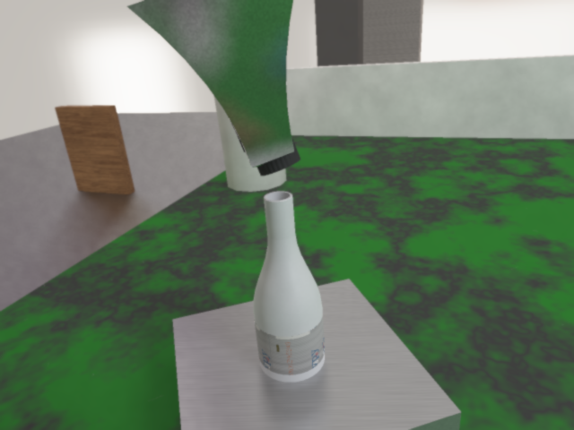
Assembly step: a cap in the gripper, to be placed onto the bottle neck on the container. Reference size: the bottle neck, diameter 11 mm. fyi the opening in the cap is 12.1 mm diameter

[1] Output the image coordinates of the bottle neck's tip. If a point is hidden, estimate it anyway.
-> x=278, y=196

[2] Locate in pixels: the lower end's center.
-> x=280, y=167

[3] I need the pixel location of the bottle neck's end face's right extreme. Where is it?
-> x=292, y=194

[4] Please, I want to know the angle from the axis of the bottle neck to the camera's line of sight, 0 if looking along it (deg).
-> 70

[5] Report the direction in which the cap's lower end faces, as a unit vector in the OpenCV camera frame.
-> [0.38, 0.89, 0.24]

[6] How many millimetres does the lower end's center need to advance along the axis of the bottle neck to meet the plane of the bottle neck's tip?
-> 10 mm

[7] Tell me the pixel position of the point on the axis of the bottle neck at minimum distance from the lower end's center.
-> x=275, y=171

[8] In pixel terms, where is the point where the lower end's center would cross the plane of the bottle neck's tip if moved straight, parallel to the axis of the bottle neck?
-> x=282, y=191

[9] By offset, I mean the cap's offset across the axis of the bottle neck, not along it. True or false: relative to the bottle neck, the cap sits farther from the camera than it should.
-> True

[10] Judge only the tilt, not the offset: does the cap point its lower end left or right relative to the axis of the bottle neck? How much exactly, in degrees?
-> 18° right

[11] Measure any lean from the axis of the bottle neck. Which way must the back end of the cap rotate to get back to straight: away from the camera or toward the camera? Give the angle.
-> Toward the camera, 9°

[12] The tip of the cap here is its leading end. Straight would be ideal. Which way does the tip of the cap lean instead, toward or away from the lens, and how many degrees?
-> Toward the lens, 9°
